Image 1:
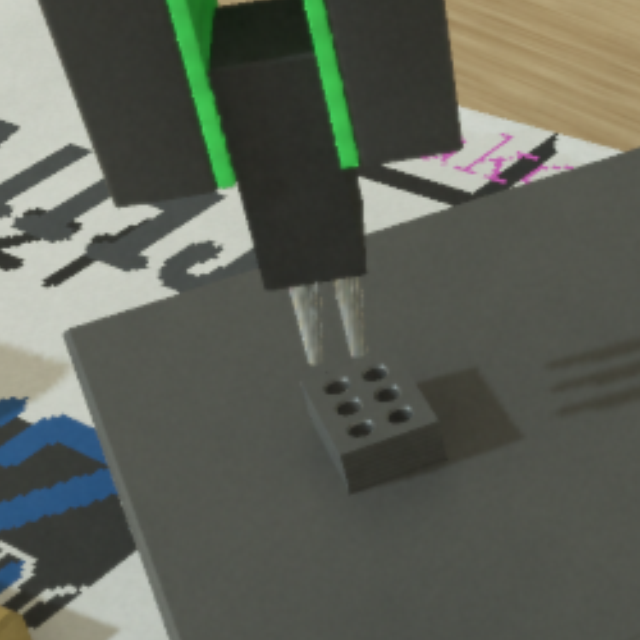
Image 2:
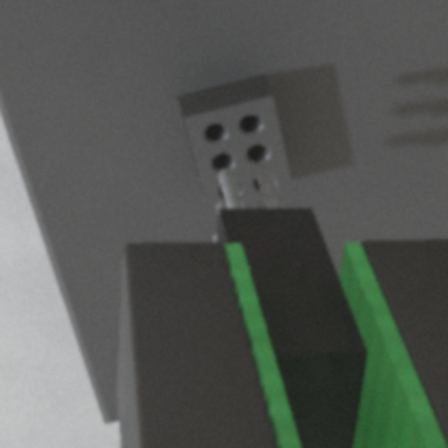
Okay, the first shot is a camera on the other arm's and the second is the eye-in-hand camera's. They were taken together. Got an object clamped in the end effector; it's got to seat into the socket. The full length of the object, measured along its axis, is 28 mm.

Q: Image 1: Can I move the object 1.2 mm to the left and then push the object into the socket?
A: No. That move goes the wrong way. Turn the object 16 degrees anticlockwise, as seen from its tail end. Shift the object 1.2 mm to the right. Then guide it straight in.
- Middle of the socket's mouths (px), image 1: (368, 400)
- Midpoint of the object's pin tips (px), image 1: (337, 332)
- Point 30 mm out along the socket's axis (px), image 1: (294, 90)
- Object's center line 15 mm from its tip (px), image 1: (299, 177)
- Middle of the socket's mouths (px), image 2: (240, 158)
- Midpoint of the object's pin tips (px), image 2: (242, 206)
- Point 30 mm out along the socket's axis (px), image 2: (306, 360)
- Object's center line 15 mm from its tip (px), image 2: (273, 306)
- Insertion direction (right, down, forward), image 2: [0.00, -0.47, 0.88]
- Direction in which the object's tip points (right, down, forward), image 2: [0.00, -0.47, 0.88]
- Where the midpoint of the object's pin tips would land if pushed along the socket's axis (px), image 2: (228, 162)
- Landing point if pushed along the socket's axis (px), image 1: (355, 405)
